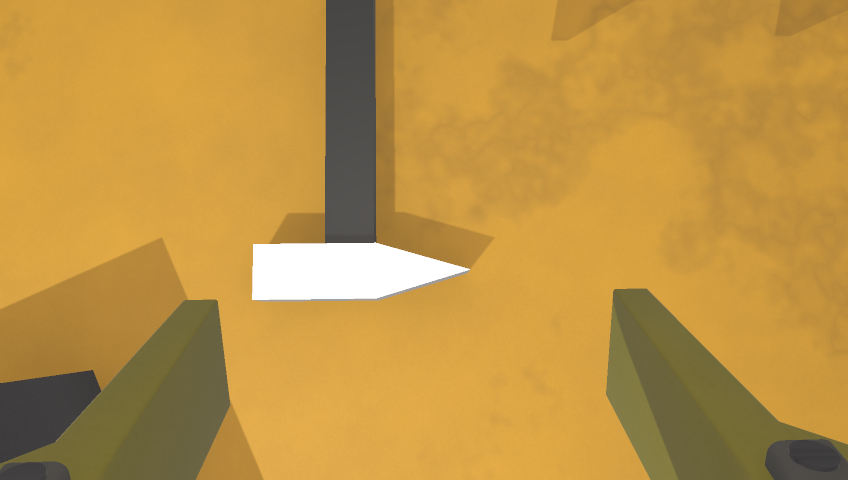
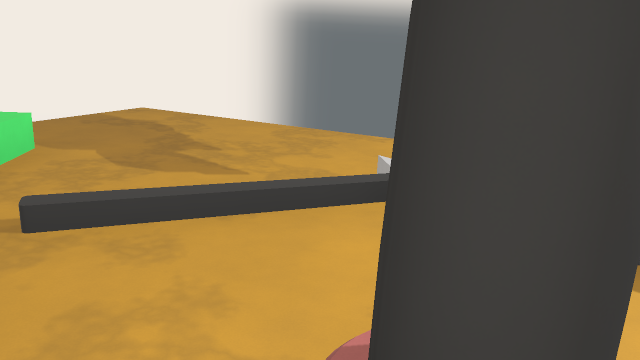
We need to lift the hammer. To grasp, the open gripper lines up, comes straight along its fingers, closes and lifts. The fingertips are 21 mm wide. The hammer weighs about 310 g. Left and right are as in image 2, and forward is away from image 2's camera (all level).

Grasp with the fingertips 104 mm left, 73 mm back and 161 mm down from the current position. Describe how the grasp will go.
It's held firmly, and lifts cleanly.
